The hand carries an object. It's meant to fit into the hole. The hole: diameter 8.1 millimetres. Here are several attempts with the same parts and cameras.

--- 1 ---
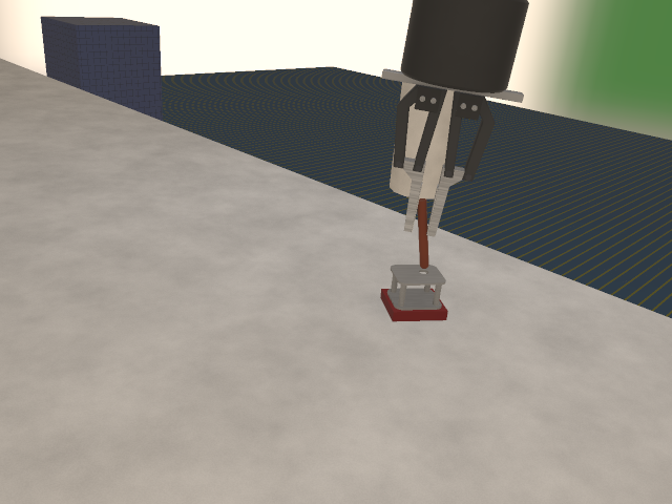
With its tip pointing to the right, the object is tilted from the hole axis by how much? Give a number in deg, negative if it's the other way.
+9.9
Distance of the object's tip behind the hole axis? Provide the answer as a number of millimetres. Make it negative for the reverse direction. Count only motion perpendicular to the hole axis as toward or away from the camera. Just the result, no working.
-0.1
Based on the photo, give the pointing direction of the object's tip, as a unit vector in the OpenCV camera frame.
[0.09, 0.92, 0.38]

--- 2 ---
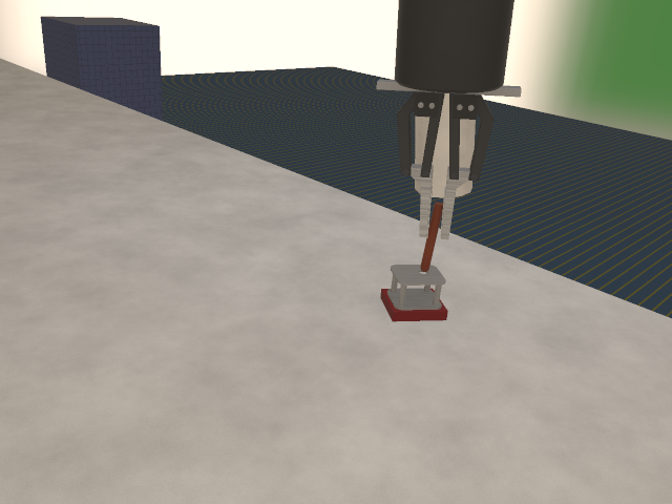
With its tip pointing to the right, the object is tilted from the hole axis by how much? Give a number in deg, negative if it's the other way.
-3.6
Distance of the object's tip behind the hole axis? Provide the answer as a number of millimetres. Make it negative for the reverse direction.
-1.6
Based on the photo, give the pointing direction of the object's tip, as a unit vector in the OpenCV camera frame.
[-0.15, 0.91, 0.39]

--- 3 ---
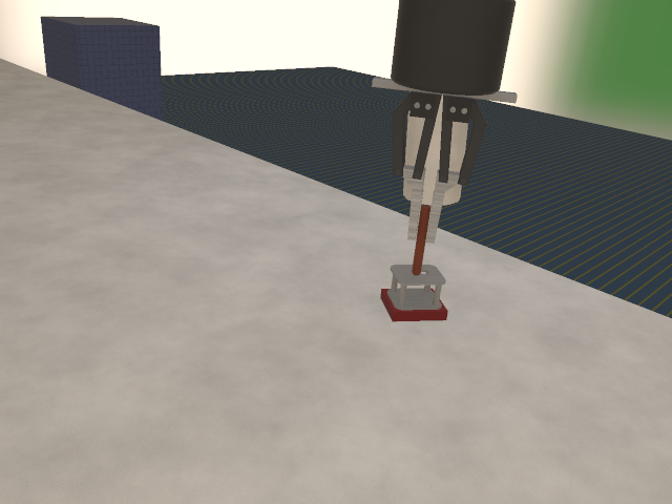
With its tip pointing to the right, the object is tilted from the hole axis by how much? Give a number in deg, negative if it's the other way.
0.0
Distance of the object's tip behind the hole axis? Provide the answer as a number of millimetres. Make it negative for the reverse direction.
-9.0
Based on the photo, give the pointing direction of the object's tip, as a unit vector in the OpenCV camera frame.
[-0.08, 0.91, 0.41]

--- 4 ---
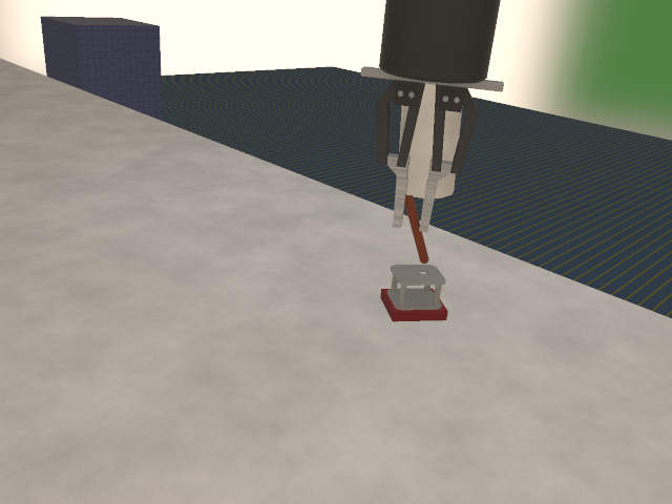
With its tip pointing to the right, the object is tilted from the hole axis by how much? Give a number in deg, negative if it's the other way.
+20.8
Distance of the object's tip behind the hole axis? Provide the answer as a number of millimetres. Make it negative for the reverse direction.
0.0
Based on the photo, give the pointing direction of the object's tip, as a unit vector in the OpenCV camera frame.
[0.28, 0.88, 0.38]

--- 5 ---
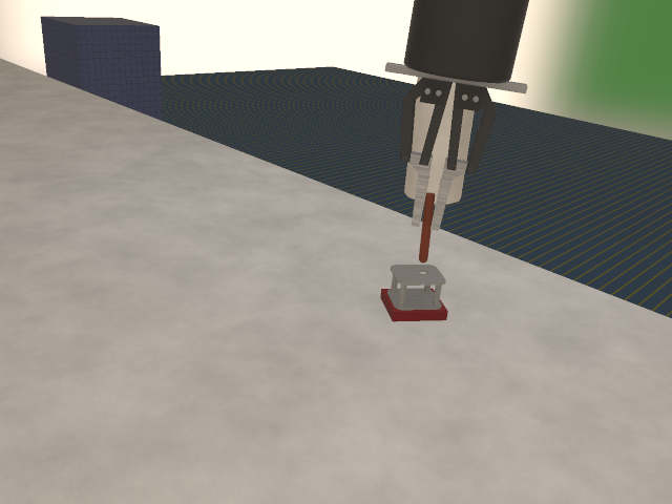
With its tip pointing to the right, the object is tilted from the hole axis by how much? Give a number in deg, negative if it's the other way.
+2.2
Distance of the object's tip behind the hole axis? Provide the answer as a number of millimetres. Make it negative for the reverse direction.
+0.6
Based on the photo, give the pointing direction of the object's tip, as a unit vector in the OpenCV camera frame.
[-0.04, 0.91, 0.42]

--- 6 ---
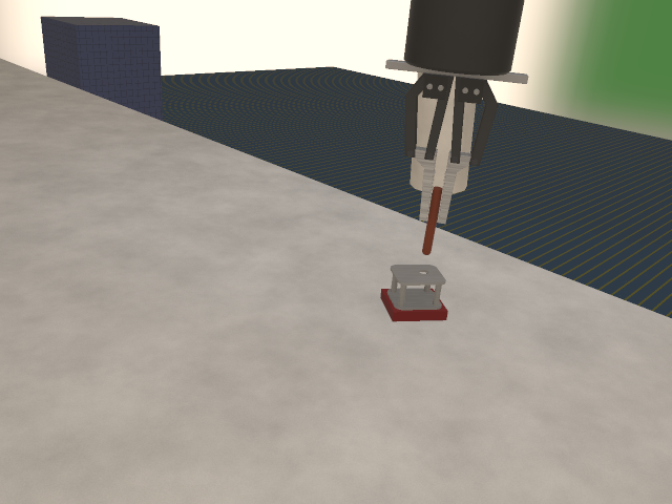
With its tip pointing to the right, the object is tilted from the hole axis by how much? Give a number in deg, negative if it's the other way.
-1.3
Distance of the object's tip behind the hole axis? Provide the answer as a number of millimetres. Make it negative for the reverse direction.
+8.5
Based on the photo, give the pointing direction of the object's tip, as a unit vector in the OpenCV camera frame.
[-0.09, 0.88, 0.46]

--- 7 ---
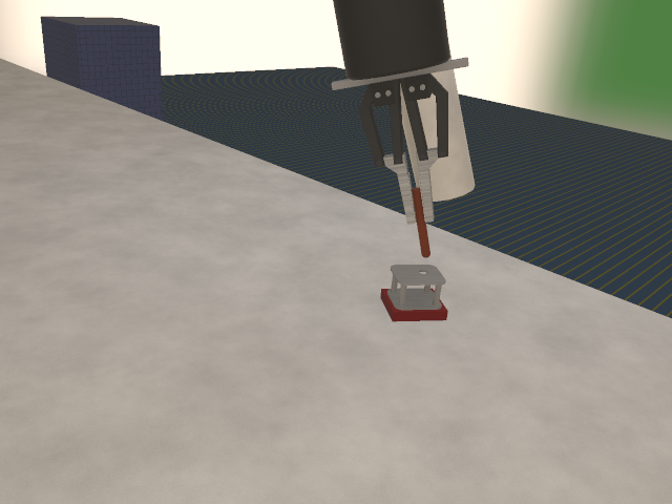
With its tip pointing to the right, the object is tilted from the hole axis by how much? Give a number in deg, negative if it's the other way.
+16.0
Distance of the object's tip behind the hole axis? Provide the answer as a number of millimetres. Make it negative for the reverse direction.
+5.0
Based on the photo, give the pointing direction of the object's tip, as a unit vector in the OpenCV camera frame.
[0.19, 0.93, 0.33]

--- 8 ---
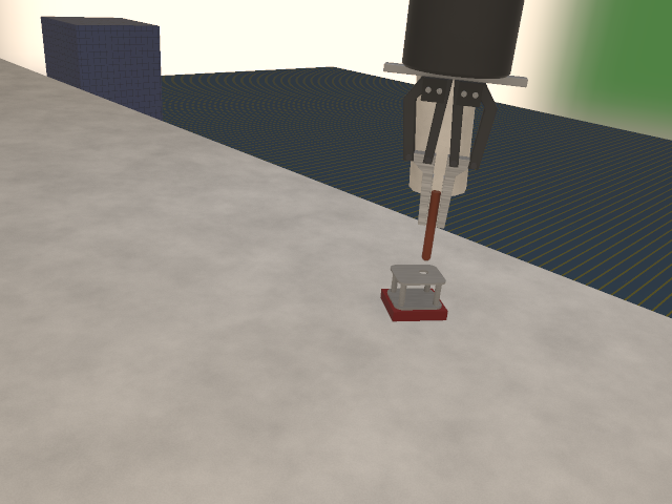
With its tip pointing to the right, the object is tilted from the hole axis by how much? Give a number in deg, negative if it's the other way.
0.0
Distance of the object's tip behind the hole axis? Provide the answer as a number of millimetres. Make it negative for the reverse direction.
0.0
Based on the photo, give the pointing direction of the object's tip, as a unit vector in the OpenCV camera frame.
[-0.08, 0.91, 0.41]
